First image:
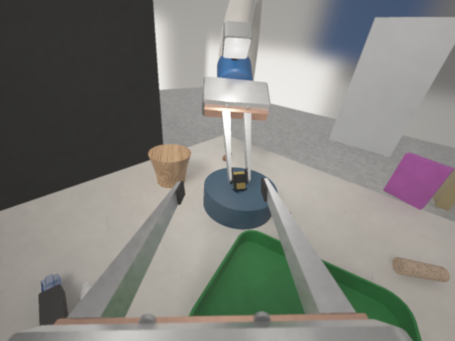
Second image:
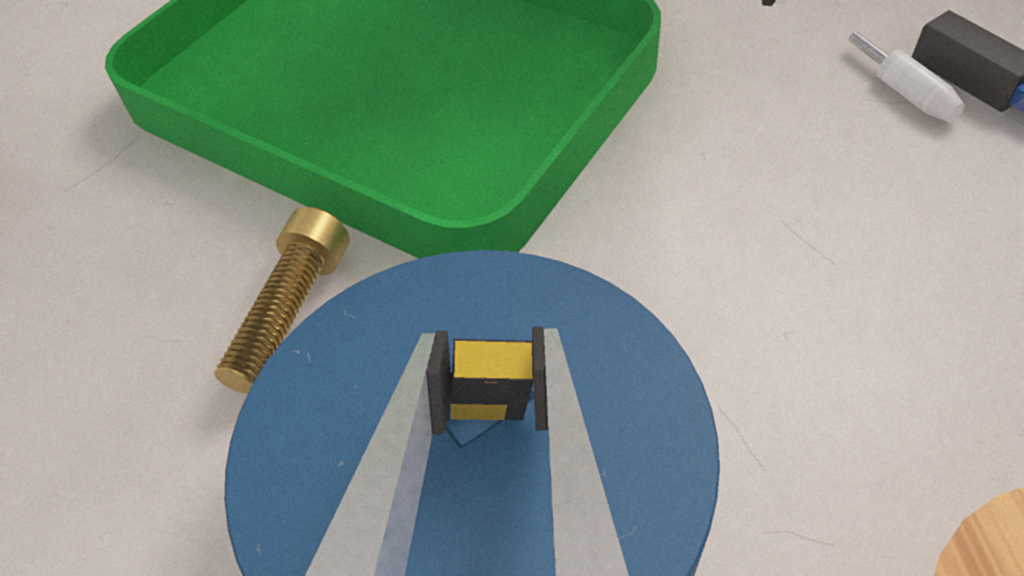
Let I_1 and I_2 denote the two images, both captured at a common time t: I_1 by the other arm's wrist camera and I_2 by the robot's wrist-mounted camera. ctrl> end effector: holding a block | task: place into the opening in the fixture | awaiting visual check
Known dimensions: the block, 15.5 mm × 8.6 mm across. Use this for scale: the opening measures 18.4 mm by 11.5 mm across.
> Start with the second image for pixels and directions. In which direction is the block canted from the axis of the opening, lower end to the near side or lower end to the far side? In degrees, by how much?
far side, 9.1 degrees

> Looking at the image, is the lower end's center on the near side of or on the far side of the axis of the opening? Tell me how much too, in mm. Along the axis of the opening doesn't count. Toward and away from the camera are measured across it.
near side, 1.3 mm

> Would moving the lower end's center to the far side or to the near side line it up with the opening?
far side

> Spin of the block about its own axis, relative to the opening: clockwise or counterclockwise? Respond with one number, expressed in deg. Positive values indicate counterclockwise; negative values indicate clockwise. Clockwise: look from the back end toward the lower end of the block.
-35.4

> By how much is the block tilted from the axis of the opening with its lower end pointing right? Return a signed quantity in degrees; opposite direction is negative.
-6.6

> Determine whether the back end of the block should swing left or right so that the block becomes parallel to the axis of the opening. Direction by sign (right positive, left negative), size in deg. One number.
-6.6
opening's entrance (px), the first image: [240, 189]
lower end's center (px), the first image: [239, 187]
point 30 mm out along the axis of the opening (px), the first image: [243, 170]
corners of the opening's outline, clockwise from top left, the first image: [232, 189], [242, 185], [247, 189], [237, 193]
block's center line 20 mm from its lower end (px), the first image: [238, 174]
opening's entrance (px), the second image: [481, 401]
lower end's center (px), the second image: [486, 401]
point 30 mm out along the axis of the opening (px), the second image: [468, 322]
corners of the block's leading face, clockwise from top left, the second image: [451, 382], [522, 383], [523, 421], [450, 419]
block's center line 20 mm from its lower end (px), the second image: [492, 363]
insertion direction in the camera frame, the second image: [0.05, 0.60, 0.80]
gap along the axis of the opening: 1.7 mm
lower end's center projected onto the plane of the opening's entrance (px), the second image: [487, 405]
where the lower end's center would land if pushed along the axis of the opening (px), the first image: [239, 188]
